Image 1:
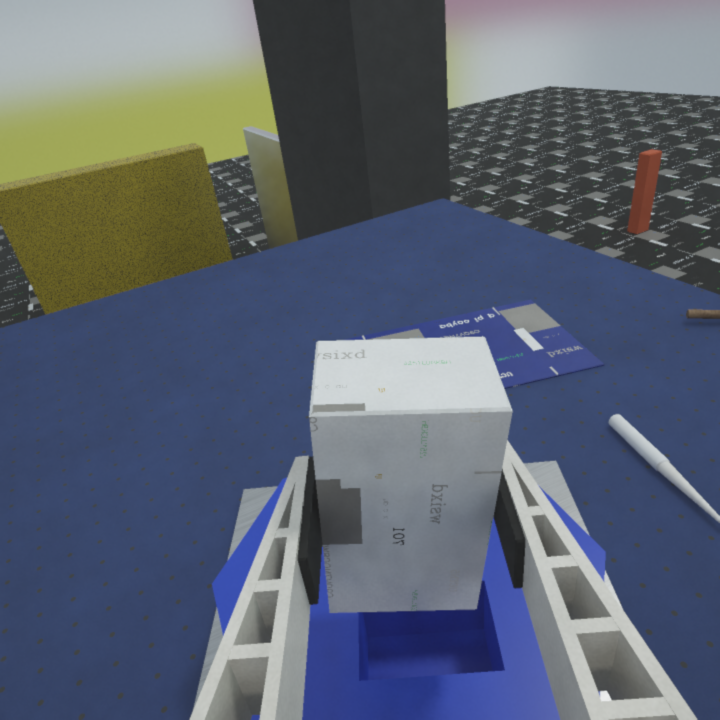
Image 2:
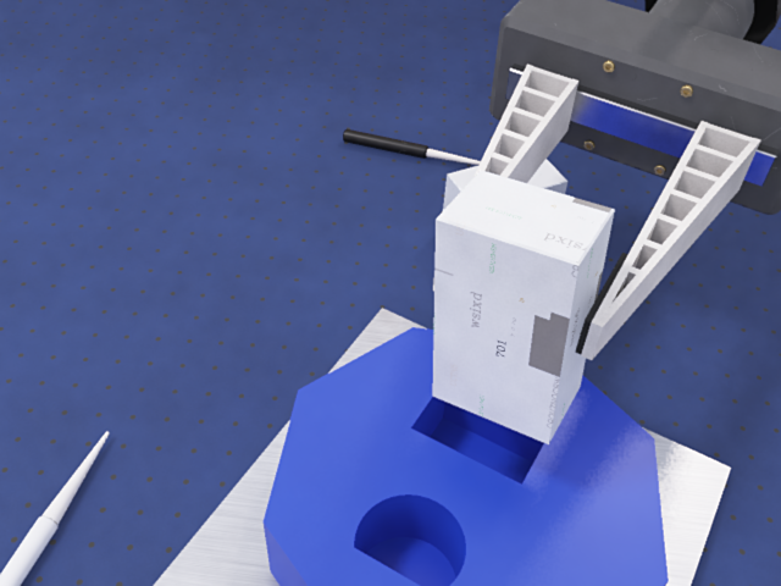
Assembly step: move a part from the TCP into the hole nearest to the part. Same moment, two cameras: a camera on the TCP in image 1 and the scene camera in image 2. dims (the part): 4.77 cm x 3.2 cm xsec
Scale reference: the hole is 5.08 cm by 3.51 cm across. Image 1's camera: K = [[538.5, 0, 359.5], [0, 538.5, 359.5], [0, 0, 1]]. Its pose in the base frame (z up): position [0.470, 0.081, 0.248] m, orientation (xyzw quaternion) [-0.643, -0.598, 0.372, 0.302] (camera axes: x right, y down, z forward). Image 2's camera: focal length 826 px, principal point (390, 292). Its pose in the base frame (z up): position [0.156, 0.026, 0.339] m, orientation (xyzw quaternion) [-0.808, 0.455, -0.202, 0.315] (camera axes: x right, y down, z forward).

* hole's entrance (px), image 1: (425, 627)
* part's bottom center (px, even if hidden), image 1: (399, 568)
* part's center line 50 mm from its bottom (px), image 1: (402, 468)
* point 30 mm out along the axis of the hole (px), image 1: (421, 578)
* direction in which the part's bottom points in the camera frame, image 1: [0.02, 0.82, 0.58]
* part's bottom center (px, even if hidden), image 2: (506, 392)
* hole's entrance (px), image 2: (483, 425)
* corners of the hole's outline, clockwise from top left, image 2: (449, 372), (555, 422), (522, 484), (410, 428)
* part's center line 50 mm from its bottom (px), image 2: (516, 296)
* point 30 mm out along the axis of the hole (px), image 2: (492, 381)
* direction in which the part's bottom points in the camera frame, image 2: [0.02, 0.75, 0.66]
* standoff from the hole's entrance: 31.6 mm
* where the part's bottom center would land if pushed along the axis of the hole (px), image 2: (495, 438)
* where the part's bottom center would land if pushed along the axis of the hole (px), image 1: (405, 620)
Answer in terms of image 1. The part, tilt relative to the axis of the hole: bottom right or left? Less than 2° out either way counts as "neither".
left
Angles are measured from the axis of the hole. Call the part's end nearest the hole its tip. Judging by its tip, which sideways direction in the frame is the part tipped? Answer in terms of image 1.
Left
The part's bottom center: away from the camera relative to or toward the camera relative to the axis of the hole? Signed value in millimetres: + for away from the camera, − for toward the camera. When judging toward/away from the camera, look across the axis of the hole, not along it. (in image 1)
3.5
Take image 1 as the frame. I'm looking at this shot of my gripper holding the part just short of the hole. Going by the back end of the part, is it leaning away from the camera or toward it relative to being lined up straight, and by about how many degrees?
Toward the camera, 2°
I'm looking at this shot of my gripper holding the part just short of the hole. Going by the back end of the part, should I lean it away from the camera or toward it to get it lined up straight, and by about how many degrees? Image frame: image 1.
Away from the camera, 2°
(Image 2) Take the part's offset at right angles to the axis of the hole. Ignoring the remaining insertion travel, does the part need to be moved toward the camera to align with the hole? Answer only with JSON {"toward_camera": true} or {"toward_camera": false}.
{"toward_camera": false}
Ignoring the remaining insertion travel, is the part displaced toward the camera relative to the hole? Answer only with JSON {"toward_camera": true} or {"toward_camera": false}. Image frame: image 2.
{"toward_camera": true}
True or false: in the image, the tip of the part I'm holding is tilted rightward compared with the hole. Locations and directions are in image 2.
True
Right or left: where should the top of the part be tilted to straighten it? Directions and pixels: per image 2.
right
